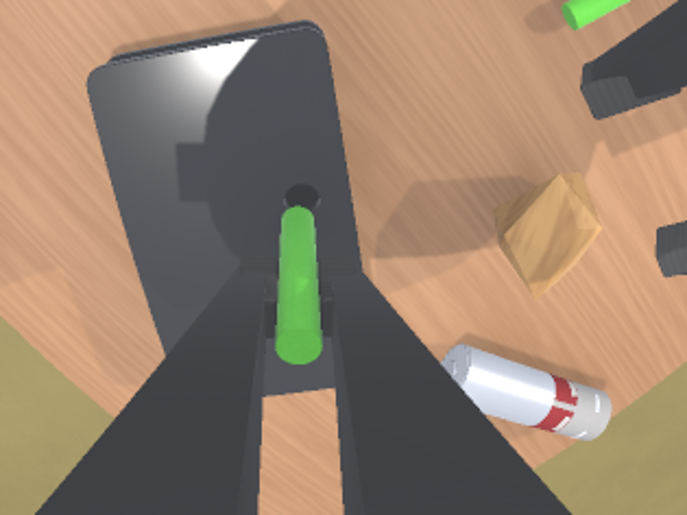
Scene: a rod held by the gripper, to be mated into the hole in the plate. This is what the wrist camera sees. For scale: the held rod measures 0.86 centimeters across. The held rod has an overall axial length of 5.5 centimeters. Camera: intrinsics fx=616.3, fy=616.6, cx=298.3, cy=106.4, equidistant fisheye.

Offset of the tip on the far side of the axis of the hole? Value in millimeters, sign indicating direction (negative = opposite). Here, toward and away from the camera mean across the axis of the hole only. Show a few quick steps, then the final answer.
Tip at (297, 221), hole at (302, 200)
Gap along the axis ≈ 6.0 mm
Pushed straight in, it lands at (297, 211)
Its miss has a component of 11.4 px away from the camera
Scale that way ≈ 3.34 px/mm
Offset = 11.4 / 3.34 = 3.4 mm
Answer: 3.4
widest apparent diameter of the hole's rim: 36 px
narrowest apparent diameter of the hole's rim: 32 px
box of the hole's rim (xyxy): [284, 184, 319, 216]
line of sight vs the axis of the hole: 23 deg
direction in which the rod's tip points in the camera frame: [0.00, -0.25, 0.97]
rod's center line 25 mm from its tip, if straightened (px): (298, 268)
